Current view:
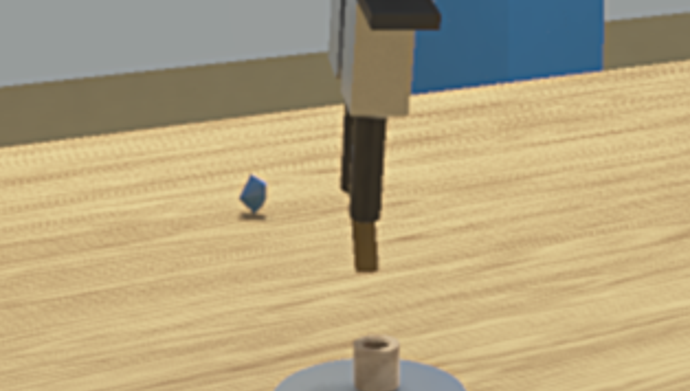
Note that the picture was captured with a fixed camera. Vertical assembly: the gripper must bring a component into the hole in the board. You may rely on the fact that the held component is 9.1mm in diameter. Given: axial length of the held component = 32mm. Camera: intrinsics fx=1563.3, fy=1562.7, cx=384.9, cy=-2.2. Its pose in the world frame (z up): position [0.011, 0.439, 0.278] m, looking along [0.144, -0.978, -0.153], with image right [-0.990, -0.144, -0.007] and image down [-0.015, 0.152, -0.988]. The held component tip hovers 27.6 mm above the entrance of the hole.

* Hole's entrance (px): [376, 343]
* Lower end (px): [367, 271]
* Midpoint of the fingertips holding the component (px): [359, 201]
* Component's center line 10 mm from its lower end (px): [365, 244]
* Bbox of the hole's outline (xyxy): [363, 338, 388, 348]
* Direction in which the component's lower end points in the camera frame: [0.08, 1.00, -0.01]
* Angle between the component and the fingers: 19°
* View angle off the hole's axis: 69°
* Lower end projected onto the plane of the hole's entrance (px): [367, 344]
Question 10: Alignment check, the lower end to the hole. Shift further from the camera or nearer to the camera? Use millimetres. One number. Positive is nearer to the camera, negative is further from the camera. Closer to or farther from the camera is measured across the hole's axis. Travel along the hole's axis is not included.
-1
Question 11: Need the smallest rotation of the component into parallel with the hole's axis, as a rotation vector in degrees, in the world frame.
[-8, -5, 0]
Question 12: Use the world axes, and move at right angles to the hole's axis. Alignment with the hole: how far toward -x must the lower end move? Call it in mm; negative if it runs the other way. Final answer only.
3
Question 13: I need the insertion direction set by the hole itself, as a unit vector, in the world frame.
[0.00, 0.00, -1.00]
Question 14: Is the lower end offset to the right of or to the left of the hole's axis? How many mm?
3 mm left
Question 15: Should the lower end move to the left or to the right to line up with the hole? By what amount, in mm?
3 mm right
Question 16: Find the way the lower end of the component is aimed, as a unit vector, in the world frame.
[-0.09, 0.15, -0.98]
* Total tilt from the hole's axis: 10°
